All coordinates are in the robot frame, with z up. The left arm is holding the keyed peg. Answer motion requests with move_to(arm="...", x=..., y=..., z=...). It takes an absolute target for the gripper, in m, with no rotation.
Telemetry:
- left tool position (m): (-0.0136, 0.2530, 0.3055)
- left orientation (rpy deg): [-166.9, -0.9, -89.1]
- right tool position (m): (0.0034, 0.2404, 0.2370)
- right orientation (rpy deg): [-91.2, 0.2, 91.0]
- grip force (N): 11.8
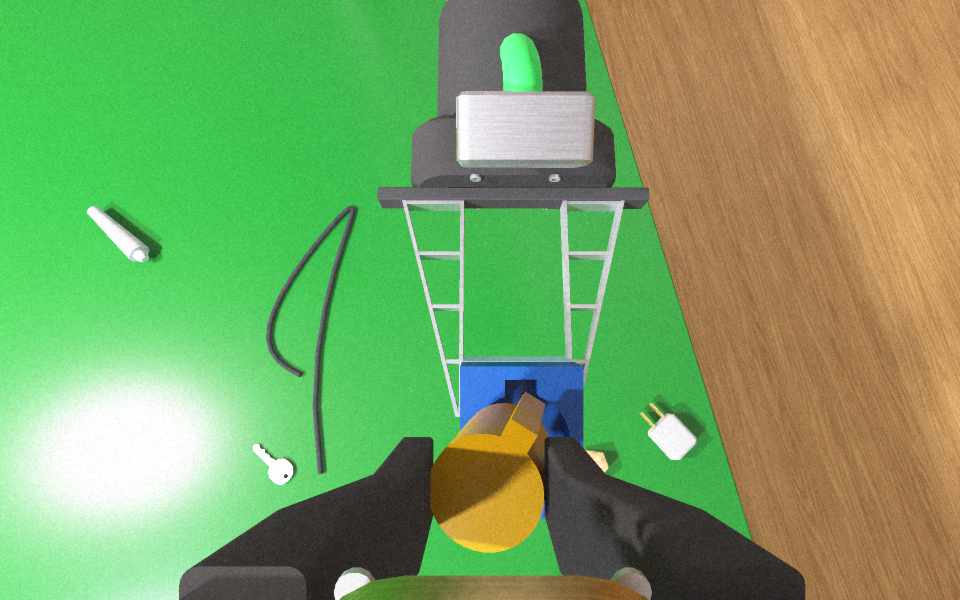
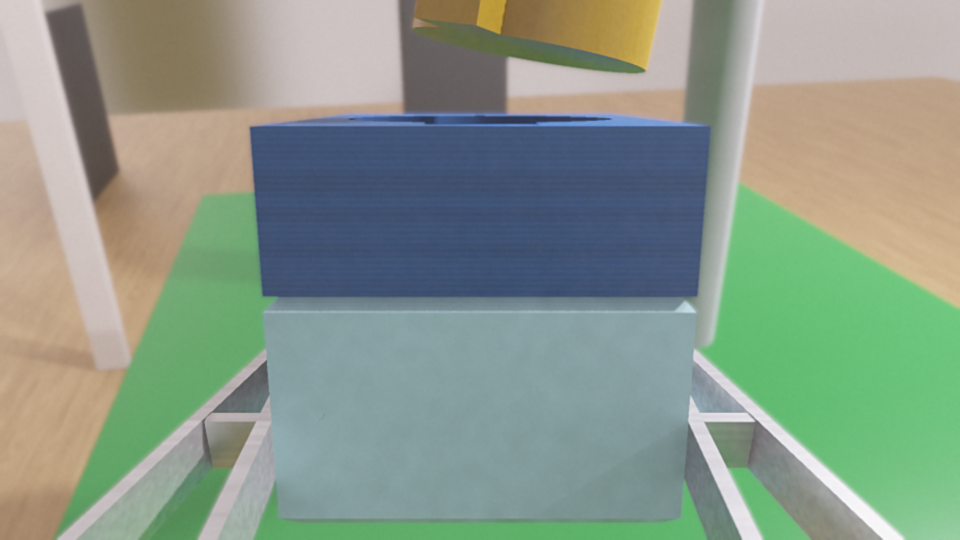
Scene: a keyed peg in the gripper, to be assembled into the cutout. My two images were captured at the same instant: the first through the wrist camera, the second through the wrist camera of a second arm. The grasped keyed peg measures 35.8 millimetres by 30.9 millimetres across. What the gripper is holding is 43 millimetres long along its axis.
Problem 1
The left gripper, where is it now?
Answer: (-0.0136, 0.2530, 0.3055)

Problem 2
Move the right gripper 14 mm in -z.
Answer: move_to(arm="right", x=0.0034, y=0.2404, z=0.2230)
